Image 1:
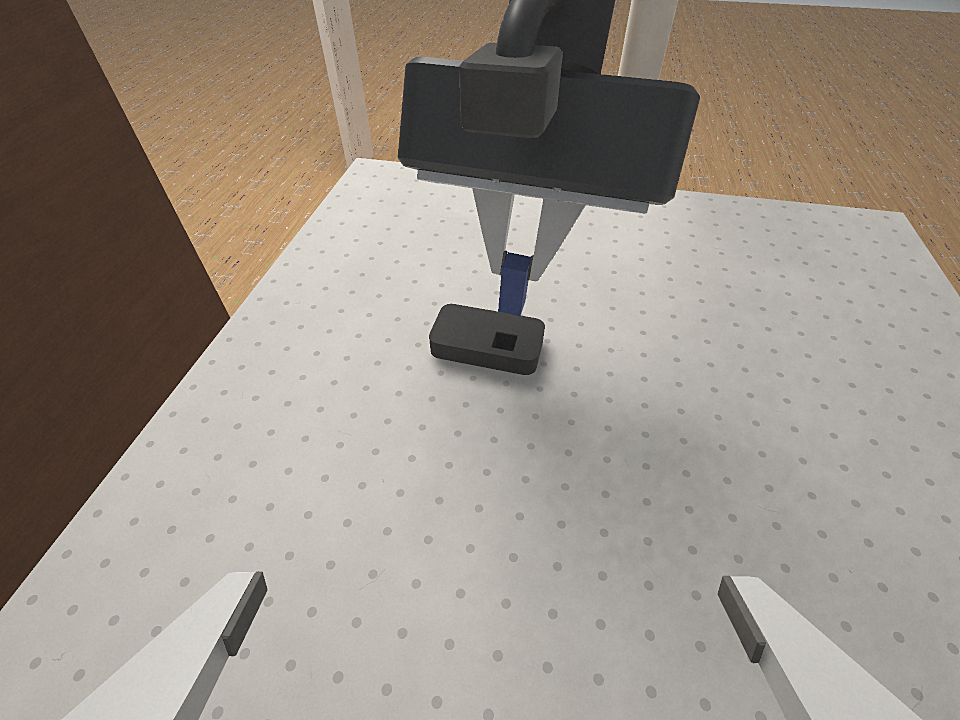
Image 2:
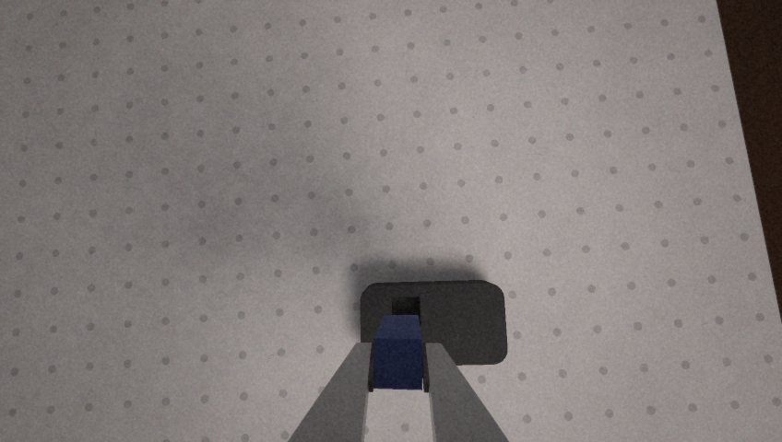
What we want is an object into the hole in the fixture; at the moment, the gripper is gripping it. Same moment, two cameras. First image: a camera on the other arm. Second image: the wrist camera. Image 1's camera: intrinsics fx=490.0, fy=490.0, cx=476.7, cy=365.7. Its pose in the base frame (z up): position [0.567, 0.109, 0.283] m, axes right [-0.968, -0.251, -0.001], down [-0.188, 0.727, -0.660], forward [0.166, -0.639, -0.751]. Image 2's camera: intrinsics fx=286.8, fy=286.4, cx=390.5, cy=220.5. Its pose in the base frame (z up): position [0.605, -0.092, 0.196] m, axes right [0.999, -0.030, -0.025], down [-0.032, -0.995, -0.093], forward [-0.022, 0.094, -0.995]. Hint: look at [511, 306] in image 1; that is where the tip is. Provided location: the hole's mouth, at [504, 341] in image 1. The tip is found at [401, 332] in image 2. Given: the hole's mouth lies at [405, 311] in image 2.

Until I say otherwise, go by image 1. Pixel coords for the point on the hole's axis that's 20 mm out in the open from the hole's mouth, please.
[506, 320]
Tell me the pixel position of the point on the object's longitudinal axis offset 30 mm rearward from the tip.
[516, 270]
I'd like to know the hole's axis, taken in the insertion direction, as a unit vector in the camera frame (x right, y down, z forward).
[0.00, 0.66, 0.75]
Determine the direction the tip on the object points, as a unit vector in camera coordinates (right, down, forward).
[-0.03, 0.63, 0.78]
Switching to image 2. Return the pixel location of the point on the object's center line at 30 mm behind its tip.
[398, 356]
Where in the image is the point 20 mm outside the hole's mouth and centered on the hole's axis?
[406, 320]
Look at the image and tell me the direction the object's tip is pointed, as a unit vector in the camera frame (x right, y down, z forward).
[0.06, 0.12, 0.99]
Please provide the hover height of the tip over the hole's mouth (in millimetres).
31.2 mm
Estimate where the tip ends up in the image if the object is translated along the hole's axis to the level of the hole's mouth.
[400, 315]
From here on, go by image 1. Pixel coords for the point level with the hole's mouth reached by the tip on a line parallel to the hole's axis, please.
[509, 339]
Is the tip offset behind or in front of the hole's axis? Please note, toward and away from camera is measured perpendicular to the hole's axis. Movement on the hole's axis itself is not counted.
Behind
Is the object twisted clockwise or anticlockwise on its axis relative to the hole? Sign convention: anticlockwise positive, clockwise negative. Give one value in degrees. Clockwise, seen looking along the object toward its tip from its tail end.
-2
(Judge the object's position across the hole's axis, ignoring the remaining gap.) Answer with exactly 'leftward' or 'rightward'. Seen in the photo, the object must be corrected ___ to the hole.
leftward
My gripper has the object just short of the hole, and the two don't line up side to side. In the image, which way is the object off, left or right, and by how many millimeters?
Right, 3.2 mm
